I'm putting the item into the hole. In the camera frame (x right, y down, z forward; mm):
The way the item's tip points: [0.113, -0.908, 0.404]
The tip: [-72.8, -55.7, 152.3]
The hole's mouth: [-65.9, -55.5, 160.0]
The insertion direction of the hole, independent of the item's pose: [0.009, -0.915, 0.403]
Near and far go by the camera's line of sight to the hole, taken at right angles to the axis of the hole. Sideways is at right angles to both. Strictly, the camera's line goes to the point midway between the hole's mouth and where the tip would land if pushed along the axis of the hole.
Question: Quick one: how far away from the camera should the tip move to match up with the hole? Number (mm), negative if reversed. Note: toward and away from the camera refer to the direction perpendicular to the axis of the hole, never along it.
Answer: 2.6
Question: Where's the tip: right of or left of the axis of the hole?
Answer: left
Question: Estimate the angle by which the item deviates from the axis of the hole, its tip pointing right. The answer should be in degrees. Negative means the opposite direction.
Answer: 5
